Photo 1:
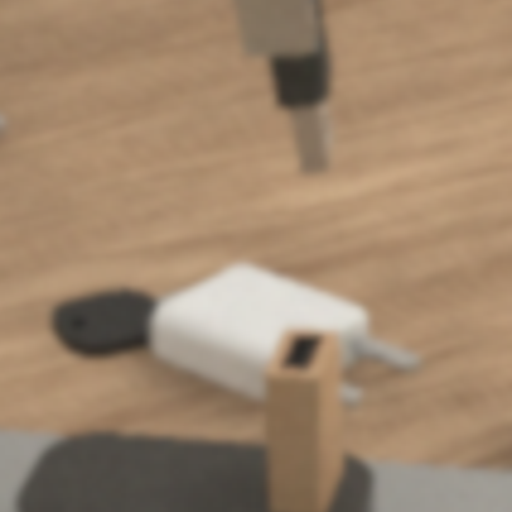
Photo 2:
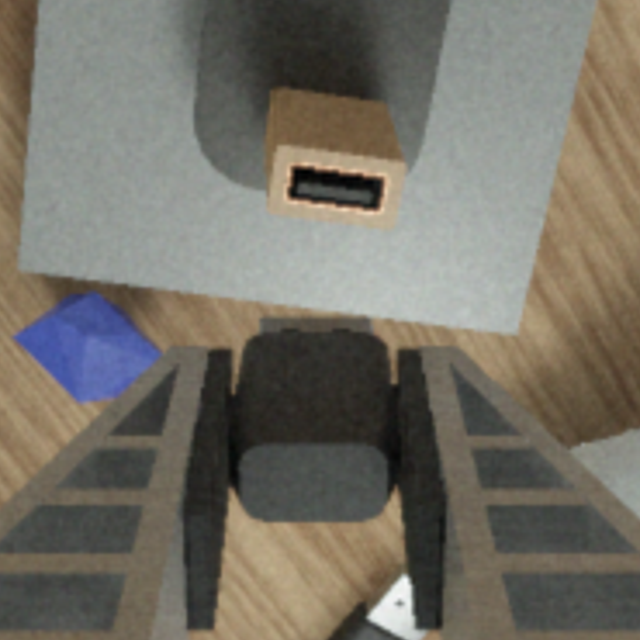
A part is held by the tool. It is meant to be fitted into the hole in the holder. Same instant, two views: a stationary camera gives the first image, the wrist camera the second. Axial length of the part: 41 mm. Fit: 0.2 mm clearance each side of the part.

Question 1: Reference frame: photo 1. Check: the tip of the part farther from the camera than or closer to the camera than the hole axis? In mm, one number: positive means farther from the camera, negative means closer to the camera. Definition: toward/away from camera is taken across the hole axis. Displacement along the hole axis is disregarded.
-5
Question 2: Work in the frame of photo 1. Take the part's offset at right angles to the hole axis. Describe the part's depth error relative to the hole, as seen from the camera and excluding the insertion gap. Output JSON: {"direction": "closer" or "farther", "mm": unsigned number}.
{"direction": "closer", "mm": 5}
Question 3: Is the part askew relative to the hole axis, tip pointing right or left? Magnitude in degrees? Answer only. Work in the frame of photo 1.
8 deg right
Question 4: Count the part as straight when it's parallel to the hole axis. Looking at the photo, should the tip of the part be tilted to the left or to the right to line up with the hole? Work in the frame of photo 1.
To the left.
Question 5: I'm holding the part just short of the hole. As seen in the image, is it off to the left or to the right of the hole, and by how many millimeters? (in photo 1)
To the right, 3 mm
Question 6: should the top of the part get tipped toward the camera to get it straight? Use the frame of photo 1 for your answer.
no
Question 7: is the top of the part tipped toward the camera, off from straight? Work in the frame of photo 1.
yes
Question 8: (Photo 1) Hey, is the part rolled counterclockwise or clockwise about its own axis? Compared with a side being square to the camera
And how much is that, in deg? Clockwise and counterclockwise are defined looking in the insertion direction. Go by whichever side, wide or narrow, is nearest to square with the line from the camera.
Hard to tell from this view: probably between 19 deg clockwise and 11 deg counterclockwise. I'd look again from closer, or from another side.
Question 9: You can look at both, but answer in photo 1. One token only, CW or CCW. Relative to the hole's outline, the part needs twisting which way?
CW
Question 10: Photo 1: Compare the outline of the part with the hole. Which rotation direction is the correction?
Clockwise
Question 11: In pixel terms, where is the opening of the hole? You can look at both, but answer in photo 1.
(301, 352)
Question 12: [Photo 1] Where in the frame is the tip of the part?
(317, 157)
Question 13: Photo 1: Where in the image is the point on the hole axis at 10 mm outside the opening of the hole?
(300, 298)
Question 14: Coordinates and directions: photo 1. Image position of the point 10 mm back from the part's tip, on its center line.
(307, 100)
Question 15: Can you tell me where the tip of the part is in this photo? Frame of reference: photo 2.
(316, 335)
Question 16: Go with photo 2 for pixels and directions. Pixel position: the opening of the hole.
(336, 188)
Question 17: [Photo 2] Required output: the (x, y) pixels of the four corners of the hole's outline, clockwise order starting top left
(291, 163), (387, 176), (380, 212), (286, 199)
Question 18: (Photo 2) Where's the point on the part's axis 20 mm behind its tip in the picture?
(315, 397)
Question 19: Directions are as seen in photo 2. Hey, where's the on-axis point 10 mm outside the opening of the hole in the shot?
(341, 215)
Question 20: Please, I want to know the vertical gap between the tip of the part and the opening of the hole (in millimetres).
37
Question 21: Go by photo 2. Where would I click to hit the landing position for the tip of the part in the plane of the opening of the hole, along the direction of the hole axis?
(303, 216)
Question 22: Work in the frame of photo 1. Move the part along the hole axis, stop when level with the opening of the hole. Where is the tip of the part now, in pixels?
(323, 364)
